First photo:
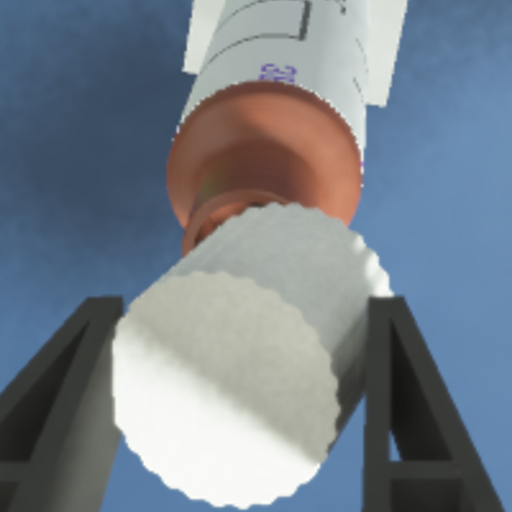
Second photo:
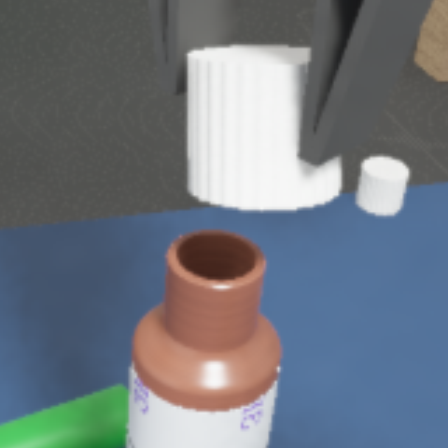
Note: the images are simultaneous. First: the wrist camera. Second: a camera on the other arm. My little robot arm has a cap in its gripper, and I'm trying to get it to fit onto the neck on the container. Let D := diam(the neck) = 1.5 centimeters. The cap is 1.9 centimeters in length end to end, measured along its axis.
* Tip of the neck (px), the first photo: [249, 252]
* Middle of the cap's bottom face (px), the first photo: [291, 306]
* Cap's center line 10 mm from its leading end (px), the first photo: [256, 347]
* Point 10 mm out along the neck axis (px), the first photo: [239, 300]
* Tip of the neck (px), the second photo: [216, 256]
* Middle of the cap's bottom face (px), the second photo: [263, 188]
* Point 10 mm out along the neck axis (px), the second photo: [222, 200]
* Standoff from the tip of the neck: 14.1 mm
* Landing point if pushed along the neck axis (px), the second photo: [253, 268]
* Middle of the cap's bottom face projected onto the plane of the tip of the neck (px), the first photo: [300, 236]
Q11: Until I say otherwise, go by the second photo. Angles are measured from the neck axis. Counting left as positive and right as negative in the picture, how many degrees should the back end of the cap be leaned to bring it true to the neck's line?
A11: -6°
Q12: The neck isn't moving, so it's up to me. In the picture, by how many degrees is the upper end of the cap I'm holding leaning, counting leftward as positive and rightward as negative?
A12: 6°
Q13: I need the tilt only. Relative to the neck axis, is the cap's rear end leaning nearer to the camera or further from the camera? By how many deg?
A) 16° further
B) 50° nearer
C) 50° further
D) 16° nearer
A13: A
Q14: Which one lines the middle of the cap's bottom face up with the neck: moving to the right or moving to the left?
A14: Left
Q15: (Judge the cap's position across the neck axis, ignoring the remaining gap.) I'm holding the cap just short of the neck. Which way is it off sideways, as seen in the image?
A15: Right.
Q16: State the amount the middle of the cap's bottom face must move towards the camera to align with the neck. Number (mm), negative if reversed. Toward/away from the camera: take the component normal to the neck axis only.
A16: -2.0
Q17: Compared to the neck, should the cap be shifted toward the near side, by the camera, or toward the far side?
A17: Toward the far side, 2.0 mm.
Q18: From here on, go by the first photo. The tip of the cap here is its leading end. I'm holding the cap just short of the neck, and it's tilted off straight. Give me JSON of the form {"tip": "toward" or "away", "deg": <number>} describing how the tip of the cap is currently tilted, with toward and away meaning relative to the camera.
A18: {"tip": "away", "deg": 6}
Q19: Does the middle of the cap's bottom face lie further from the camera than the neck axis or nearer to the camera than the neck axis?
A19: Nearer
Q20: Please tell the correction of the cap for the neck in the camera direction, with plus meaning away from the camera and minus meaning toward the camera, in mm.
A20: +2.9 mm
